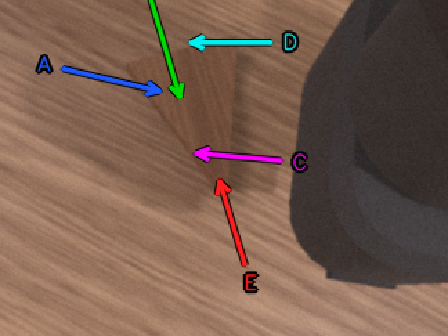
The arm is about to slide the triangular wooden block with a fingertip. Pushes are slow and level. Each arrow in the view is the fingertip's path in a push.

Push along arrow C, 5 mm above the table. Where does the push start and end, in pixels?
From [280, 160] to [197, 153]

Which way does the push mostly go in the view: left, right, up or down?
left

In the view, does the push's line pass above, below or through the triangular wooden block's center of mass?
Below it

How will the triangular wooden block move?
It slides, and turns clockwise by about 30° (seen from above).
